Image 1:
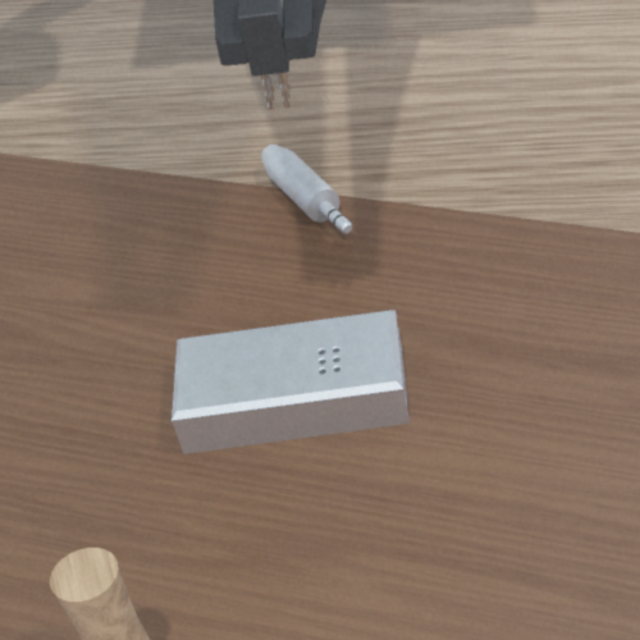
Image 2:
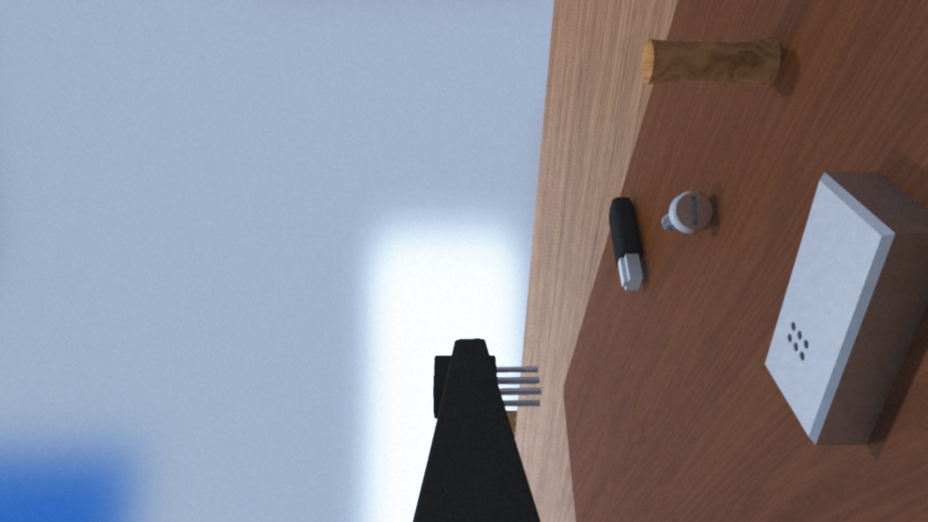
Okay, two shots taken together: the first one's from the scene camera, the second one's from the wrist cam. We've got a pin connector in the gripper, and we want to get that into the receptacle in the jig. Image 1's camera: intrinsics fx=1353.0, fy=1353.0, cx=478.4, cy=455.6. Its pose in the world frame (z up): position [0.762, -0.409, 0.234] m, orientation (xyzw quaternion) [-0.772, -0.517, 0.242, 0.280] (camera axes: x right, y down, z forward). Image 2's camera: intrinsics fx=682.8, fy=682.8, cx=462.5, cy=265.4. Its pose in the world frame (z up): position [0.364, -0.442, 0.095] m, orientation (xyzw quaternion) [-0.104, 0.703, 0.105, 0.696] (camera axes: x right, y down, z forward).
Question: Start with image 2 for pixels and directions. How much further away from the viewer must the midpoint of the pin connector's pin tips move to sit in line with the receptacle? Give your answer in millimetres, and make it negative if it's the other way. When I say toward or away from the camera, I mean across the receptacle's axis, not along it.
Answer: 12
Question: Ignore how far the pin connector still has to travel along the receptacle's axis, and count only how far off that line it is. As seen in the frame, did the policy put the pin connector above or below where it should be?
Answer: Below
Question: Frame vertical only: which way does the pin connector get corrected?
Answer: Toward the top
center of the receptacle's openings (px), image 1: (329, 360)
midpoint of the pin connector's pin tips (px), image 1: (279, 98)
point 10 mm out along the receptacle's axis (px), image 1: (322, 329)
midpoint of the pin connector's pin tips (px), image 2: (538, 386)
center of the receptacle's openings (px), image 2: (797, 341)
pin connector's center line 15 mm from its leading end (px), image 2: (470, 386)
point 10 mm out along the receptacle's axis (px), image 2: (755, 341)
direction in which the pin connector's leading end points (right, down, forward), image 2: [1.00, 0.00, 0.01]
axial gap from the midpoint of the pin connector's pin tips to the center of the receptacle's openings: 64 mm
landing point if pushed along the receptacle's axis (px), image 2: (827, 384)
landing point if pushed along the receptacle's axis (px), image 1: (327, 319)
